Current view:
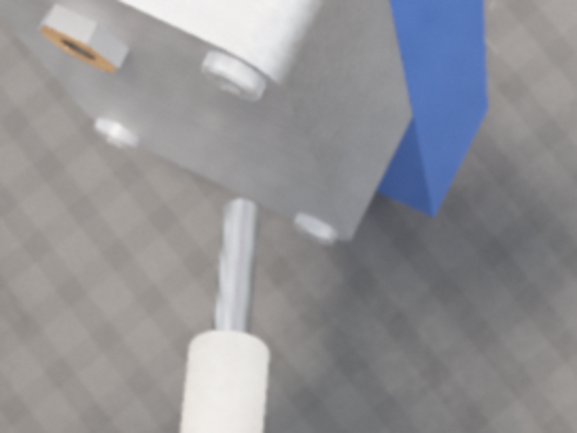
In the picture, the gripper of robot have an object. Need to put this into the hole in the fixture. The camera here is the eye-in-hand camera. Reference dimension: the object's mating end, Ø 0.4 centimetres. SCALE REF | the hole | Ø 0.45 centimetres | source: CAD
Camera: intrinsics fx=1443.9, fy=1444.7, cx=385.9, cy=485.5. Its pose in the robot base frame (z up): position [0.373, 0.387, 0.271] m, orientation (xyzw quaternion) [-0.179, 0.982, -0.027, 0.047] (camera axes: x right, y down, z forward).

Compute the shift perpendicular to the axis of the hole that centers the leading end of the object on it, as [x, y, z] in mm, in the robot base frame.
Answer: [27.7, -2.8, -7.4]

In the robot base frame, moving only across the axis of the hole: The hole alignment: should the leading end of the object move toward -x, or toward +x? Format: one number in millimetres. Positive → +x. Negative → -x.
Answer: +27.7

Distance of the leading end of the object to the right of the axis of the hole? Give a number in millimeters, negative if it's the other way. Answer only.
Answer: +23.5

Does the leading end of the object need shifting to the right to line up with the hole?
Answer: No

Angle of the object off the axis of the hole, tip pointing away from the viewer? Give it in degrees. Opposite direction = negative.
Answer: +30

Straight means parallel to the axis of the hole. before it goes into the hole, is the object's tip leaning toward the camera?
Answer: no

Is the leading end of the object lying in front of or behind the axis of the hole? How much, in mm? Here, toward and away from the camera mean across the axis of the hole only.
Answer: 16.6 mm in front

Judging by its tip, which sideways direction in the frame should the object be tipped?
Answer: Right

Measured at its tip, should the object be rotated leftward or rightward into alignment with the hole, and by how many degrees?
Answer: Rightward, 15°

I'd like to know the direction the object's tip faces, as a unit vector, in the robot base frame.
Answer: [0.33, -0.87, -0.36]
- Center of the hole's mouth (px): (78, 49)
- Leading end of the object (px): (242, 206)
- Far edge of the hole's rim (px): (77, 53)
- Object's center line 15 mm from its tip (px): (231, 325)
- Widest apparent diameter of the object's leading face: 26 px
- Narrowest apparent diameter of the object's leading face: 15 px
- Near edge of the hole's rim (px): (78, 45)
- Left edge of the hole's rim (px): (60, 39)
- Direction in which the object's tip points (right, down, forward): [0.03, -0.91, 0.42]

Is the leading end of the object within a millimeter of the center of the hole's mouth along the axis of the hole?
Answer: No
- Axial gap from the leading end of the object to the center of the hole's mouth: 9.4 mm
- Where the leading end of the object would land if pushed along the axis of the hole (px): (281, 129)
